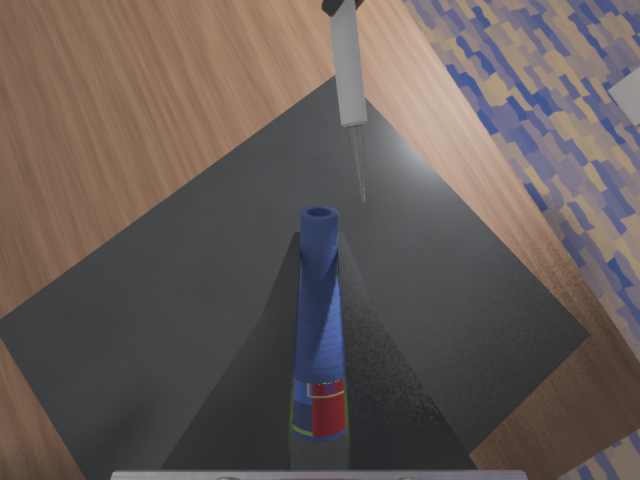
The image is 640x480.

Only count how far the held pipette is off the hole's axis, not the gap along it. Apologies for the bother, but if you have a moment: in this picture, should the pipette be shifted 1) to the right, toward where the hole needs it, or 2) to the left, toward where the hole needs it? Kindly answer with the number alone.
2

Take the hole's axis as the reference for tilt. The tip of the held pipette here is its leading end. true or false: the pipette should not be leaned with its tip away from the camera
false

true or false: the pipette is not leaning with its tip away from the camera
true

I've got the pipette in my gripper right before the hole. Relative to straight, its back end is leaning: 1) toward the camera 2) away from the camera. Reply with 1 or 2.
2

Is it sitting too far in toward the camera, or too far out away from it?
Too far in toward the camera

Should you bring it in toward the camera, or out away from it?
Out away from it

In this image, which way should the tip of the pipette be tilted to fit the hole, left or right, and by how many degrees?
Left, 9 degrees
